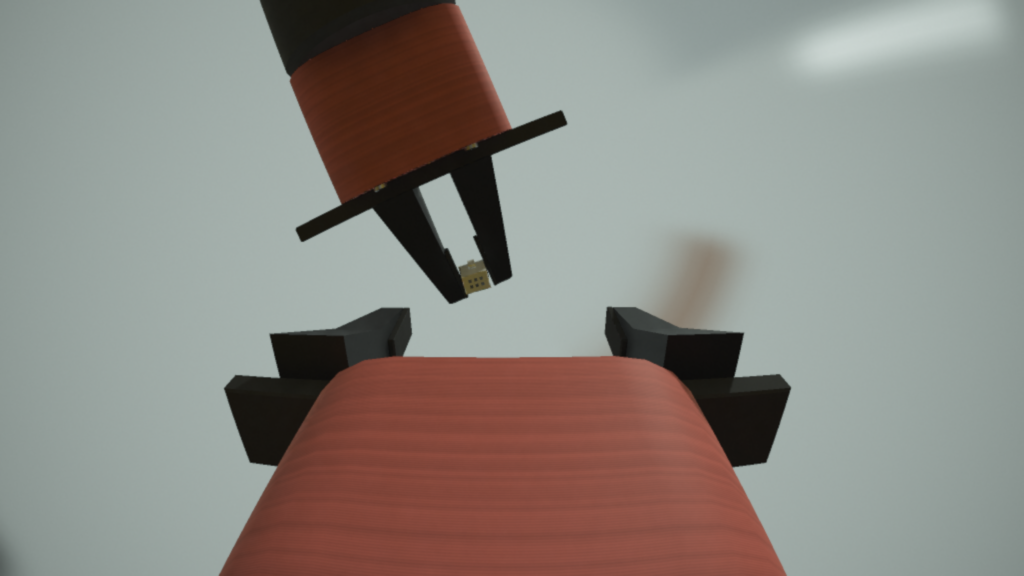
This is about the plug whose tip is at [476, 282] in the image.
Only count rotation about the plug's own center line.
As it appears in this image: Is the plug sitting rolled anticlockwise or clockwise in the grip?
Clockwise

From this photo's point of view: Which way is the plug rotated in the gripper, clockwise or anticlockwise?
Clockwise
